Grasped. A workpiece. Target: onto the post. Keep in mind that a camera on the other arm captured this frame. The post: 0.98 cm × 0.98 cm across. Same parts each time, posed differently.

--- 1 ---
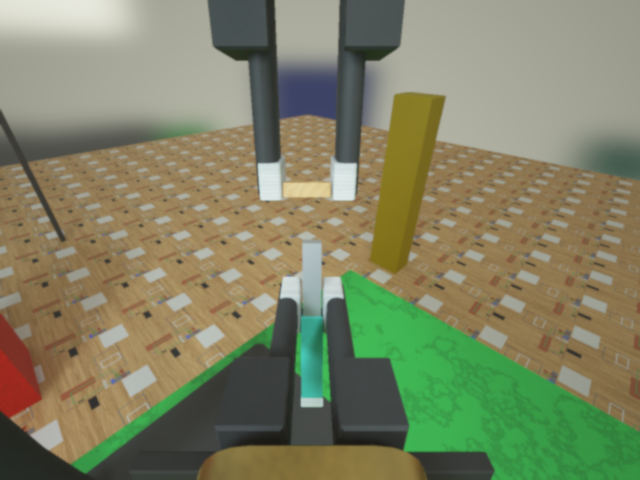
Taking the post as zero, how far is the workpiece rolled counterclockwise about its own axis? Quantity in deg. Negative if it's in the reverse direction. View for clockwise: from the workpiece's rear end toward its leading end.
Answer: -3

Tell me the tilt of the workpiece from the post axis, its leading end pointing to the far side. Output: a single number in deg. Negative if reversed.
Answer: 0

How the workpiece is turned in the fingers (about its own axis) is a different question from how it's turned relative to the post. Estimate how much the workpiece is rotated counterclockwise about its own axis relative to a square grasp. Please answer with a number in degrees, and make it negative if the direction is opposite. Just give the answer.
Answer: -3

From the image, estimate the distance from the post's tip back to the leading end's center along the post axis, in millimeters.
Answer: 23.7 mm

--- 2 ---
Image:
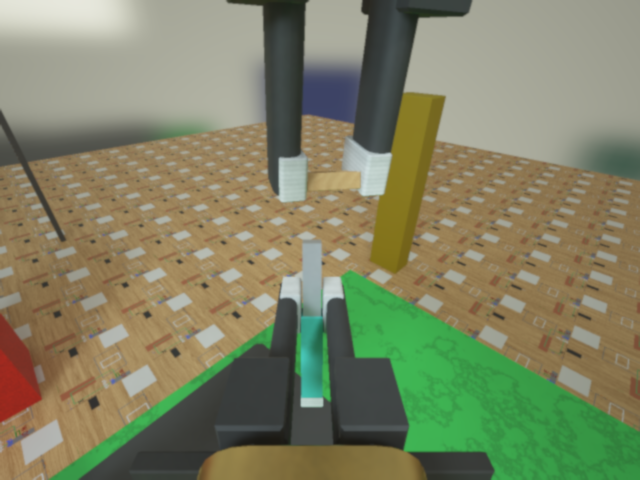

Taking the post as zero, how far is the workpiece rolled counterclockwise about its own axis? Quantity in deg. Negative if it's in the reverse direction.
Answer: 16

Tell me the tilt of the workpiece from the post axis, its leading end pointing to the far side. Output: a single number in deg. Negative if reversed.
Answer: 2

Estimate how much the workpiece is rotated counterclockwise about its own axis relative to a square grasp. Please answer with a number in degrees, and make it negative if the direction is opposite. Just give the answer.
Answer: 0

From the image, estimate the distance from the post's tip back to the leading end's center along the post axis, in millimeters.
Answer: 28.7 mm
